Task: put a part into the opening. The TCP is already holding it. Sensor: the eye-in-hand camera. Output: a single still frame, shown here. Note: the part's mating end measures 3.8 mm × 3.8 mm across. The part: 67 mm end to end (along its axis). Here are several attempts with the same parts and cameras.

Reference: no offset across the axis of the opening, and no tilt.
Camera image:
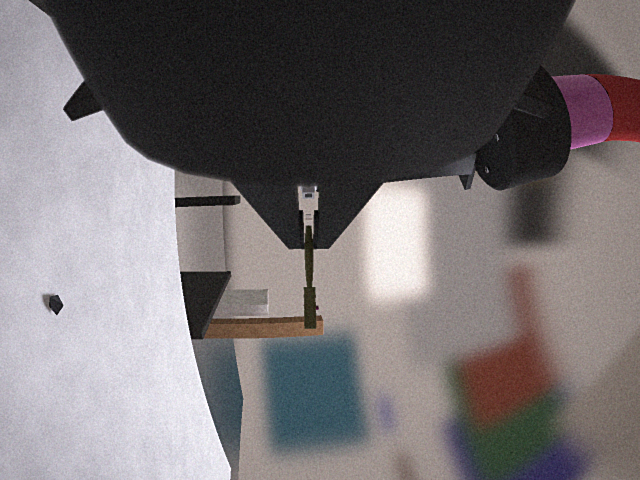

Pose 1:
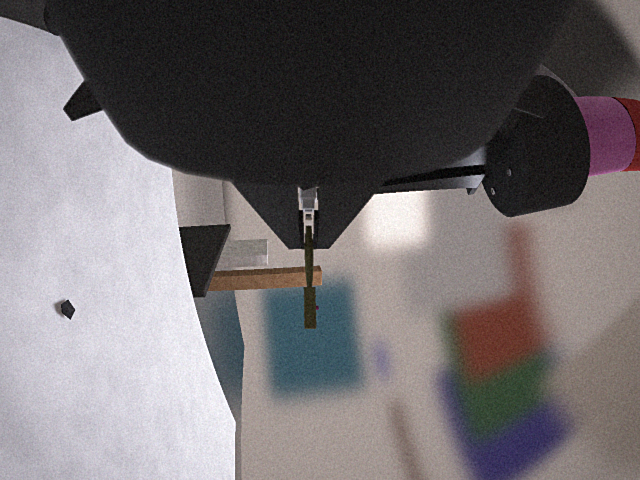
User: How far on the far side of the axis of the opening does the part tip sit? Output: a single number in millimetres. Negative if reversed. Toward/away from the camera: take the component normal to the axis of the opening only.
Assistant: -3.0
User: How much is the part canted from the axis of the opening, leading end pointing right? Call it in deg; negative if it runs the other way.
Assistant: 0
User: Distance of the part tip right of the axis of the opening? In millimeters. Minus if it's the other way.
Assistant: +0.1

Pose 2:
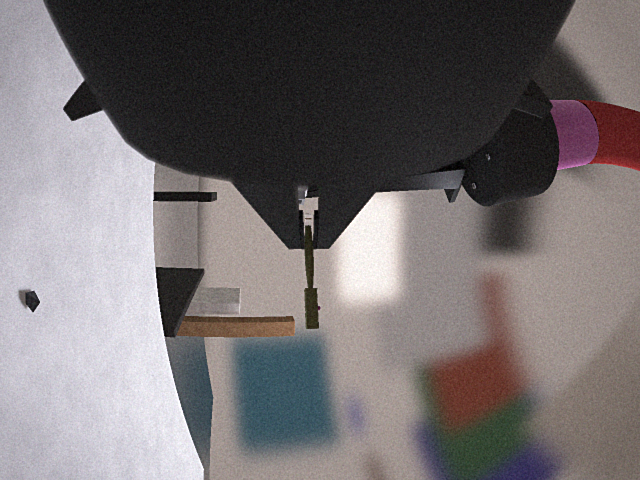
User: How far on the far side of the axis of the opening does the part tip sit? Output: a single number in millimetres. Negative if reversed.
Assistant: -2.6
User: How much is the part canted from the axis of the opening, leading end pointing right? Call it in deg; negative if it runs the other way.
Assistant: -1
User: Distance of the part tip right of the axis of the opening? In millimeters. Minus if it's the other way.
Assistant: +5.8

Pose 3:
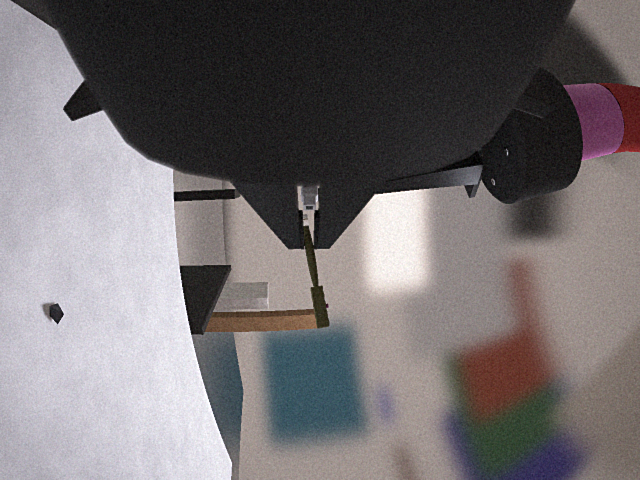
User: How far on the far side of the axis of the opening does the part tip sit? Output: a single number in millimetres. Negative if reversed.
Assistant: +0.7
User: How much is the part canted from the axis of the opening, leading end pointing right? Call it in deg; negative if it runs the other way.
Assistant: -8
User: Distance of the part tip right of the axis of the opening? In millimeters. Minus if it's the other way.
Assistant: -3.5

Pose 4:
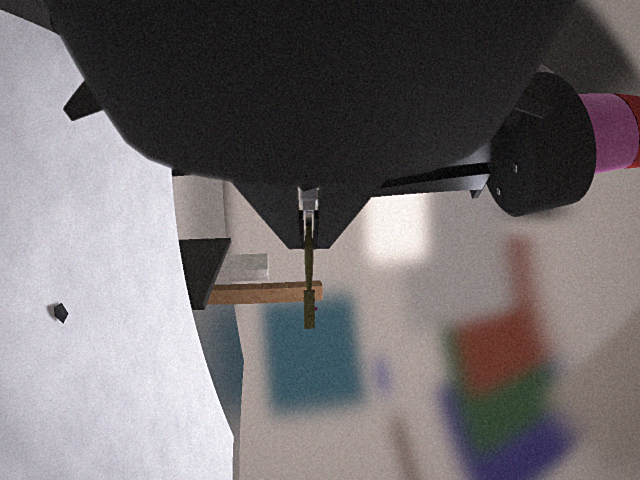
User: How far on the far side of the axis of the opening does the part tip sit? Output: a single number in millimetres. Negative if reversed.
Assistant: -3.9
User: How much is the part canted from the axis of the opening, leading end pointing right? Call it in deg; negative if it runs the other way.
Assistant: 0
